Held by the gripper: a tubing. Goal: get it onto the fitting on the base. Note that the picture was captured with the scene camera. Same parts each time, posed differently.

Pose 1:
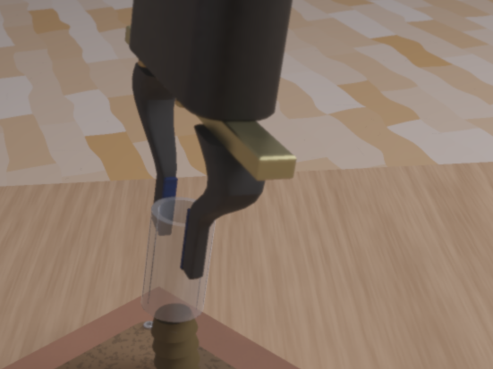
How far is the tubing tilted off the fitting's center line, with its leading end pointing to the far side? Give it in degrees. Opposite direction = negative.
-0.6

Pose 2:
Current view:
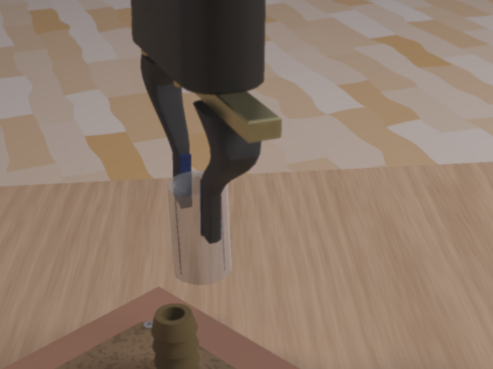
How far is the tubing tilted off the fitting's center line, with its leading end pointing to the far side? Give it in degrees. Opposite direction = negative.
0.0

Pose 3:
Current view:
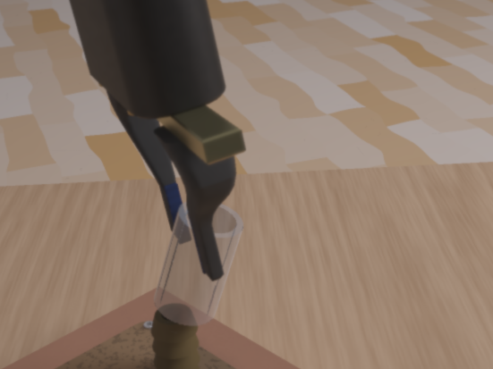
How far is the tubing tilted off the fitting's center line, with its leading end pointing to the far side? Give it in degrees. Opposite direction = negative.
5.4

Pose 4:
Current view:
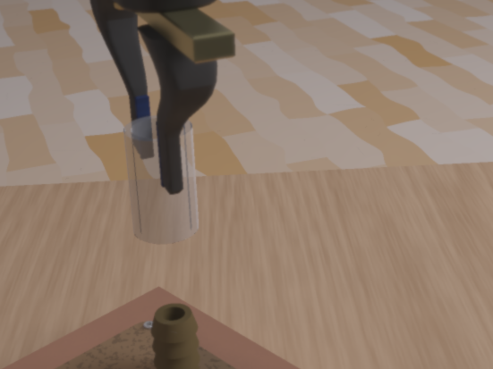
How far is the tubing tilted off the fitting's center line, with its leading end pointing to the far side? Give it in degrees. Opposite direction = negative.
0.0
